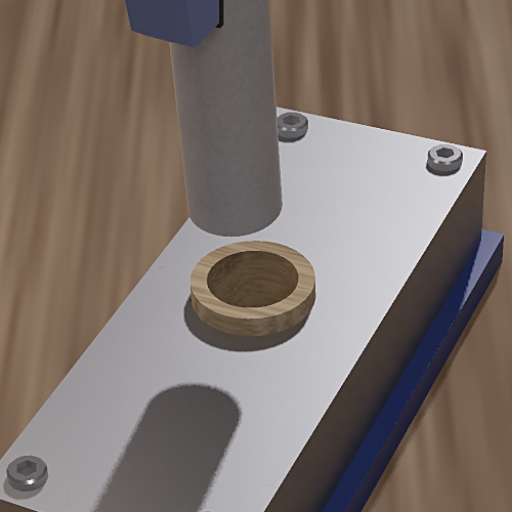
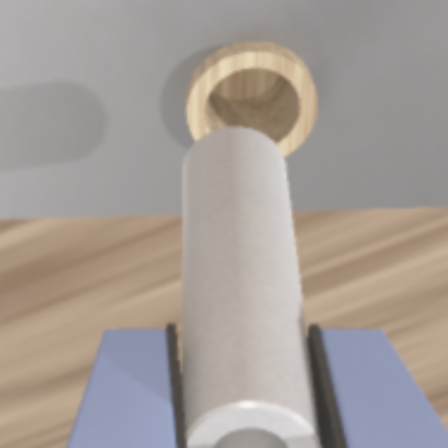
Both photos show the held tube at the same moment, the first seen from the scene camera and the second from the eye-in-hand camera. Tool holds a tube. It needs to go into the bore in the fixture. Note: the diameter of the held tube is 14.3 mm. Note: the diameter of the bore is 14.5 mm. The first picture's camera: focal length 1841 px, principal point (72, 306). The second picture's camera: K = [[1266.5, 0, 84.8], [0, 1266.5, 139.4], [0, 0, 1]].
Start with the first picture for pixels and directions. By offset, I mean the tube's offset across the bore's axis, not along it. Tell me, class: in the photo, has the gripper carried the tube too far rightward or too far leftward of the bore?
It has carried it too far leftward.

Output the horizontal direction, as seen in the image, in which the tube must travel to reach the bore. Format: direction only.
right

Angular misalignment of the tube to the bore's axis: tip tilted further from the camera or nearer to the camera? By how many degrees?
4° further

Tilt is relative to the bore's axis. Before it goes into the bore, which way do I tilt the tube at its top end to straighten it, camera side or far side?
Far side

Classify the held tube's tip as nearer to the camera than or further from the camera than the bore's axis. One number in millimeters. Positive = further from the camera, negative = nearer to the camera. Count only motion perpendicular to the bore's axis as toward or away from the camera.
-4.0

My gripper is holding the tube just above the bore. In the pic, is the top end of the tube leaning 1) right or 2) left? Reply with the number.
2
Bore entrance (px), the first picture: (252, 278)
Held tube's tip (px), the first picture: (235, 205)
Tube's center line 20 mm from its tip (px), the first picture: (225, 98)
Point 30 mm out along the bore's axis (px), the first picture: (245, 120)
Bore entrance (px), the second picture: (252, 110)
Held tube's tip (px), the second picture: (233, 171)
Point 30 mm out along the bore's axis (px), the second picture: (278, 222)
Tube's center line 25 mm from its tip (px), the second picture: (240, 279)
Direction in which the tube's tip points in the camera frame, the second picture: [0.07, -0.51, 0.86]
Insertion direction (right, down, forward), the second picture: [0.00, -0.51, 0.86]
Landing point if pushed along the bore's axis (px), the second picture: (222, 109)
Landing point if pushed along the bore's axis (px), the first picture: (239, 295)
